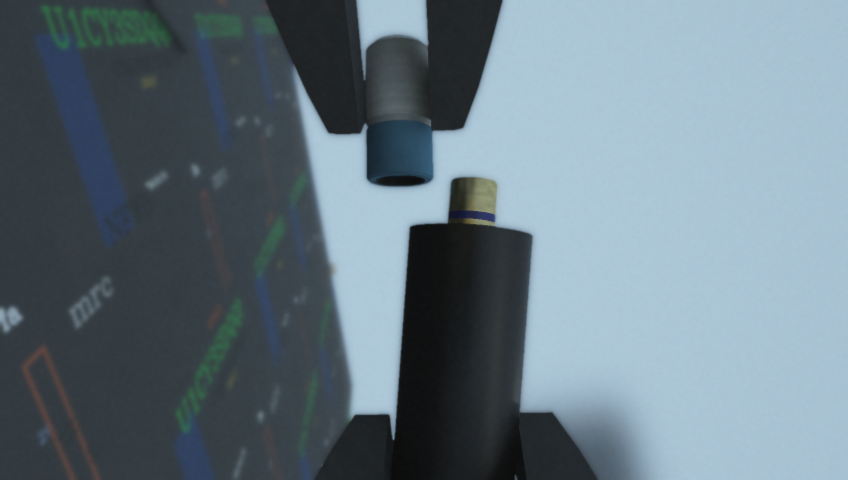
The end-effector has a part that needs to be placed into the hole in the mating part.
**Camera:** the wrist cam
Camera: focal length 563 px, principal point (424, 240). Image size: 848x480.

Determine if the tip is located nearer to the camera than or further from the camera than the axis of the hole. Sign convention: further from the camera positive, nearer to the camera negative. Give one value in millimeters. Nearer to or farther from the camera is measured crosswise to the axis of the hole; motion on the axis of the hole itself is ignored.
-9.6
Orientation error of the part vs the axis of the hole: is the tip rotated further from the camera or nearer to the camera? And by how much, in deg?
0°
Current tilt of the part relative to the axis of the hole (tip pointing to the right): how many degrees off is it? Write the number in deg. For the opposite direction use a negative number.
6
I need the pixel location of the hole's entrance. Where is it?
(400, 181)
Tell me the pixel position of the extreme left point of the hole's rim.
(375, 181)
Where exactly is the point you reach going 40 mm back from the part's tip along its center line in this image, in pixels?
(454, 452)
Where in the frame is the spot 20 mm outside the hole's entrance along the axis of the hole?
(402, 299)
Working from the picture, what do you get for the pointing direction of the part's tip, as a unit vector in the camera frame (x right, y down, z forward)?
[0.08, -0.99, 0.11]
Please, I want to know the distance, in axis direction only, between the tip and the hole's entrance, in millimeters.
2.5 mm
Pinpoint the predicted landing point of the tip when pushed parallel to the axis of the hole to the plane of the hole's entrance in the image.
(473, 165)
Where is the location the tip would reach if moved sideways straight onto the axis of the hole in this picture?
(400, 195)
